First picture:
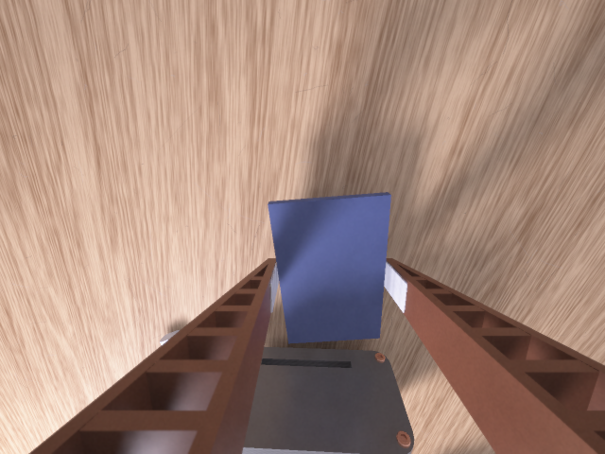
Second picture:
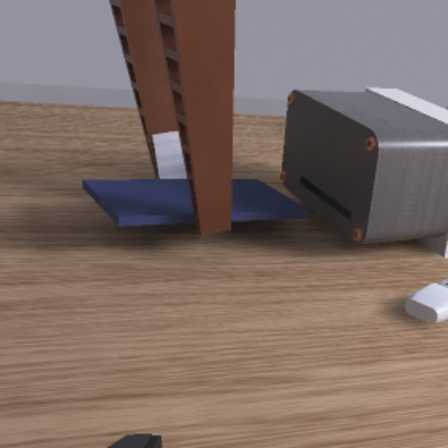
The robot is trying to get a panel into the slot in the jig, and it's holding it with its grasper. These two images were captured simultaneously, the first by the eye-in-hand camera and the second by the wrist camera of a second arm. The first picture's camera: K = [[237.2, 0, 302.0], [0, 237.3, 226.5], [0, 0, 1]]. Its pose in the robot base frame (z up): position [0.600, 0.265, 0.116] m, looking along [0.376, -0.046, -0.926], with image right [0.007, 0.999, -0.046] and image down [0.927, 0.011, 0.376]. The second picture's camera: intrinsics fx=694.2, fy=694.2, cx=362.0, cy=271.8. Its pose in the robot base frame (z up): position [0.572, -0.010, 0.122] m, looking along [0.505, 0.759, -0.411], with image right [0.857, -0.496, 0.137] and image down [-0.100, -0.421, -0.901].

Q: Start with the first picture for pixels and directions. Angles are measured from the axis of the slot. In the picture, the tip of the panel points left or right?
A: right
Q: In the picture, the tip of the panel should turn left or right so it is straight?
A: left
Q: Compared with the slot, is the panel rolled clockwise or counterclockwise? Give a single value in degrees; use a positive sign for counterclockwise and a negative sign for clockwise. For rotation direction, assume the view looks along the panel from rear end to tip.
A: 3
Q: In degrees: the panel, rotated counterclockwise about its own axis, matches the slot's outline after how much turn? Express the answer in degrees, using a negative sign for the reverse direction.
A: -3
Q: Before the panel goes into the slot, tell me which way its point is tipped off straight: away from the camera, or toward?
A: Away
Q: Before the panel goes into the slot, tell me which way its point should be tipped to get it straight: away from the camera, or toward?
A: Toward
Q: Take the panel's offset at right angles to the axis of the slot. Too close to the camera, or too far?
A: Too far.
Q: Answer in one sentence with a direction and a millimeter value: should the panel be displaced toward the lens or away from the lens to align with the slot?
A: It should be displaced 5.7 mm toward the lens.
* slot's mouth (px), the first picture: x=306, y=363
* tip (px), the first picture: x=333, y=338
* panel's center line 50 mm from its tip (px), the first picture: x=330, y=266
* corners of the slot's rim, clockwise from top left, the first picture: x=262, y=358, x=350, y=361, x=352, y=368, x=260, y=364
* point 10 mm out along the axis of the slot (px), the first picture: x=306, y=350
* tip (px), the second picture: x=281, y=197
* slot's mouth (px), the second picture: x=324, y=197
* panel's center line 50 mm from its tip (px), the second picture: x=181, y=199
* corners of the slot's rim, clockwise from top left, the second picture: x=300, y=175, x=352, y=212, x=350, y=221, x=300, y=183
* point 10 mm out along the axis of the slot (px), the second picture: x=305, y=198
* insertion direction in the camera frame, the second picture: [0.86, -0.10, 0.50]
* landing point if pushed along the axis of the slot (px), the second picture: x=308, y=195
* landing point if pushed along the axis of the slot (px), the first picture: x=332, y=356
